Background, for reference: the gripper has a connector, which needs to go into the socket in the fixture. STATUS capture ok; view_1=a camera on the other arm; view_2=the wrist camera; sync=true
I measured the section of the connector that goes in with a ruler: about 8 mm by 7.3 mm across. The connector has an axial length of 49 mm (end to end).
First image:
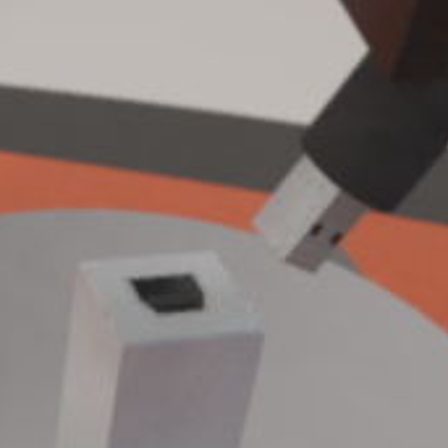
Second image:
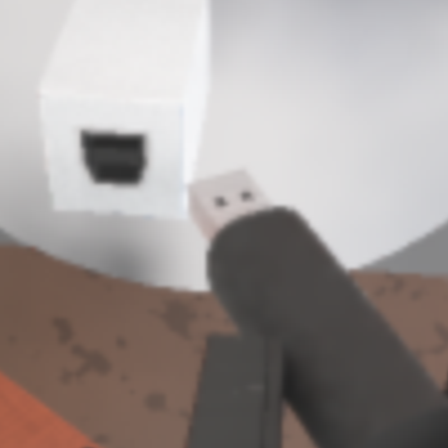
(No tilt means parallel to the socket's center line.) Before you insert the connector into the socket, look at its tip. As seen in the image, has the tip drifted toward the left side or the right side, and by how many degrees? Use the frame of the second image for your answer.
The left side, 28.1 degrees
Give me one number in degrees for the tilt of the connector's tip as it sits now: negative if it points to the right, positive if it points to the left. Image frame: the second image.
+28.1°
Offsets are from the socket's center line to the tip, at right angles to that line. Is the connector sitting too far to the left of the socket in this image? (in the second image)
No
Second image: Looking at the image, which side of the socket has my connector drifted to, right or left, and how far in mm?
Right, 13.8 mm
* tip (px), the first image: (285, 251)
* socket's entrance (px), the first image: (170, 294)
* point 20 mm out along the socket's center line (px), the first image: (194, 153)
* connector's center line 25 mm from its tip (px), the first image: (411, 95)
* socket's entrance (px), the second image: (114, 159)
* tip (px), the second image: (215, 198)
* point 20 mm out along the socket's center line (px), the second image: (90, 248)
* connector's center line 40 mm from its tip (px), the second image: (366, 402)
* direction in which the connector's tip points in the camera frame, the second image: [-0.46, -0.69, 0.56]
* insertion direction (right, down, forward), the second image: [0.01, -0.72, 0.69]
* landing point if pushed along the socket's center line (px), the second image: (219, 173)
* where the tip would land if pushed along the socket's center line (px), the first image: (276, 289)
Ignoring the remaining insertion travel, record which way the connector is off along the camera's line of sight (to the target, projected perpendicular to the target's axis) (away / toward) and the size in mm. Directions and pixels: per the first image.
Away, 5.6 mm
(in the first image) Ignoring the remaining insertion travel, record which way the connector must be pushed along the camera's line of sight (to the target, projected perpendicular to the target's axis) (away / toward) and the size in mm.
Toward, 5.6 mm
